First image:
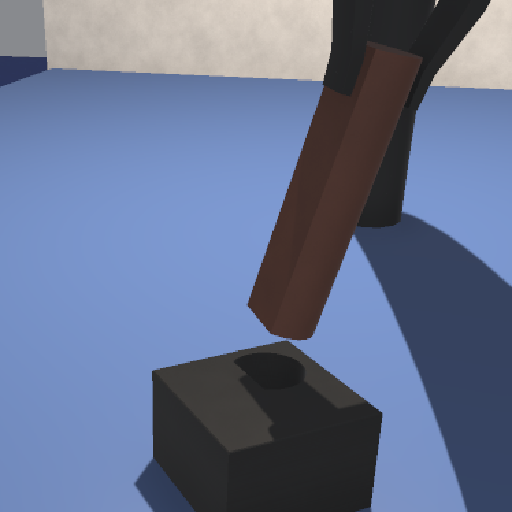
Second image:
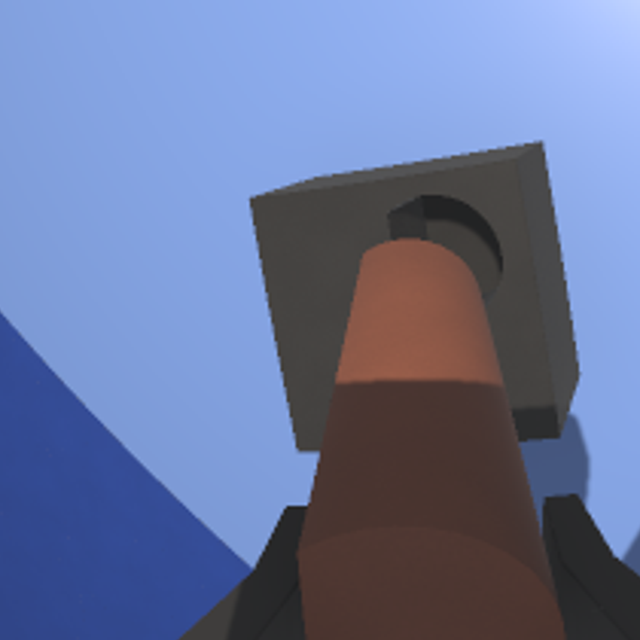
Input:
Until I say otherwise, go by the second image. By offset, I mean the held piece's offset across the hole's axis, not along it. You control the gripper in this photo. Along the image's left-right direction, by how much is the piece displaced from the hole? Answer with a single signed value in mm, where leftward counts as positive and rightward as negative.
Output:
-1.5 mm

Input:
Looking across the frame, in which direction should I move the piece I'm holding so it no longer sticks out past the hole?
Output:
To the left.

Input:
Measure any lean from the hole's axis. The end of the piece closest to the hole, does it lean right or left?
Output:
It leans left.

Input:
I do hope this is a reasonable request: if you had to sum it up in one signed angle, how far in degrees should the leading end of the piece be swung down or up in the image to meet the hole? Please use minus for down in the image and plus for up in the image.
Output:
-2°

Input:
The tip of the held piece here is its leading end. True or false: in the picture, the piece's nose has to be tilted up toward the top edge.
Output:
False

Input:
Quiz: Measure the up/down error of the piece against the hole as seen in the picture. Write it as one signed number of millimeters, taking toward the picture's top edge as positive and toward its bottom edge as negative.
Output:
-6.3 mm

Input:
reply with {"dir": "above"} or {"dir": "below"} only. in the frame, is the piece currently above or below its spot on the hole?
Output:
{"dir": "below"}

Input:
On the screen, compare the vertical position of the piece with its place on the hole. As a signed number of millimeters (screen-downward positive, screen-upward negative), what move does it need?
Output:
-6.3 mm

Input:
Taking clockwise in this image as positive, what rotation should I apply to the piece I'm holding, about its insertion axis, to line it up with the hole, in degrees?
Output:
-8°
